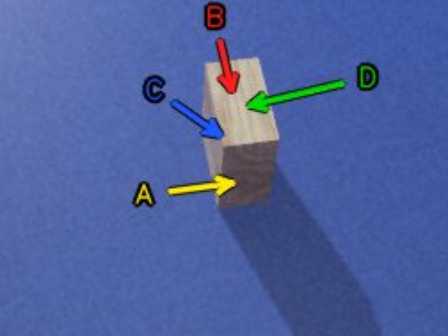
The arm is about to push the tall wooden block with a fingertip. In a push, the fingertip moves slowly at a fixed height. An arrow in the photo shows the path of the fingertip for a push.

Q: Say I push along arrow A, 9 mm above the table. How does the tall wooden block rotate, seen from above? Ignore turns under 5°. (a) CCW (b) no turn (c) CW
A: a
